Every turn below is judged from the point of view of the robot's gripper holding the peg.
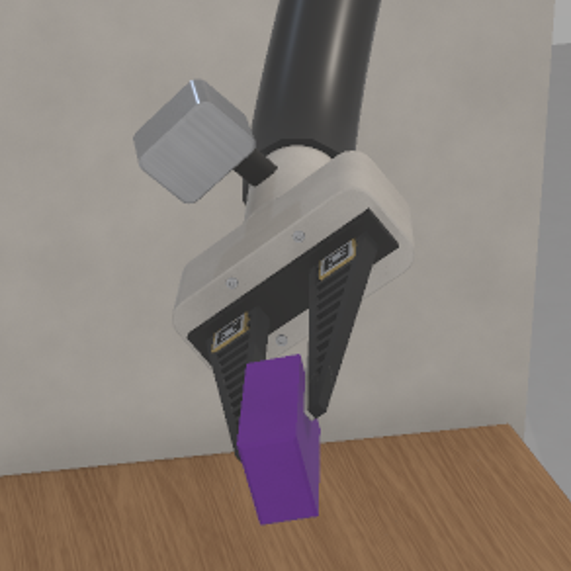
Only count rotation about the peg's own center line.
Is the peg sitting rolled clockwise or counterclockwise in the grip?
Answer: counterclockwise
